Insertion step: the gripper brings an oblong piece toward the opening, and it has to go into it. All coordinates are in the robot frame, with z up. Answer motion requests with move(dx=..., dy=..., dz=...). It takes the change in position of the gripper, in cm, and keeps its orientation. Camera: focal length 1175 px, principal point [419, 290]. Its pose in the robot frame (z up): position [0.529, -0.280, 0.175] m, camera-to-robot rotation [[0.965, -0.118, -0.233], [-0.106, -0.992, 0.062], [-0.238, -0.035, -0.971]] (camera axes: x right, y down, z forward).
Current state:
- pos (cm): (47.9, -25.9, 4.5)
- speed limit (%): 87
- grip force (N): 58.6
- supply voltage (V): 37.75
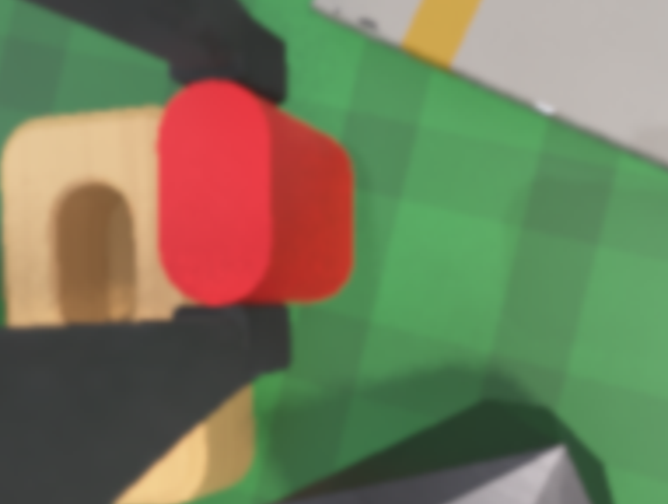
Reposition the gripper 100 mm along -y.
move(dx=0.0, dy=-10.0, dz=0.0)

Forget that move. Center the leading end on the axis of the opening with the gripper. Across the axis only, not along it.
move(dx=-3.5, dy=-0.2, dz=0.0)
